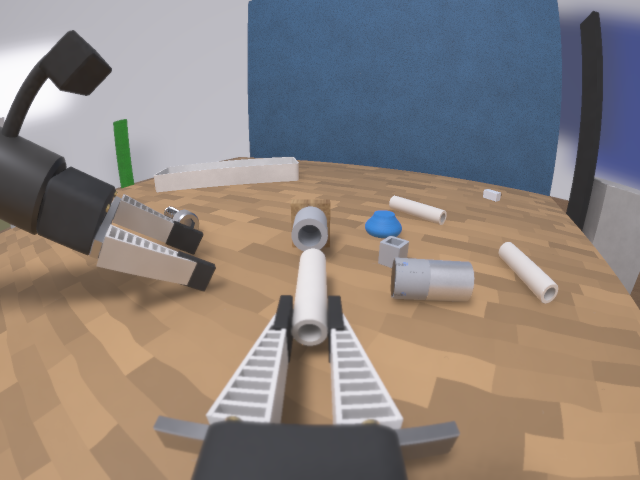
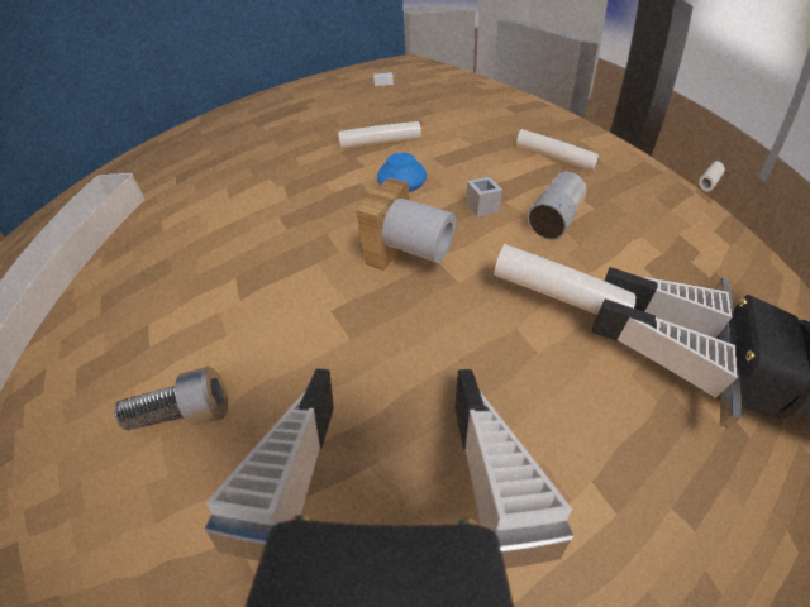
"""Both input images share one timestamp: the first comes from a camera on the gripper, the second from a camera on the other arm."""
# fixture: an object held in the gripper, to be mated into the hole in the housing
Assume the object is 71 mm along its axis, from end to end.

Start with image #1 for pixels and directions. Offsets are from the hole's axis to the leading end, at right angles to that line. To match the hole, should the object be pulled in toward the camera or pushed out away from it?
Pulled in
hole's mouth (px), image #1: (309,235)
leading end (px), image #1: (312,260)
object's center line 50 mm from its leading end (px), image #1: (310,305)
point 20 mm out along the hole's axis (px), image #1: (308,247)
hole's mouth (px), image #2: (445,238)
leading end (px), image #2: (499,259)
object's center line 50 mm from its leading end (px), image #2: (591,294)
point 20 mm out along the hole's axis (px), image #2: (482,250)
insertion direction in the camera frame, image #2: [-0.88, -0.35, 0.33]
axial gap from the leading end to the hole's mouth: 29.0 mm
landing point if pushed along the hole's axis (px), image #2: (447,242)
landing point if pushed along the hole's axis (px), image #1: (313,242)
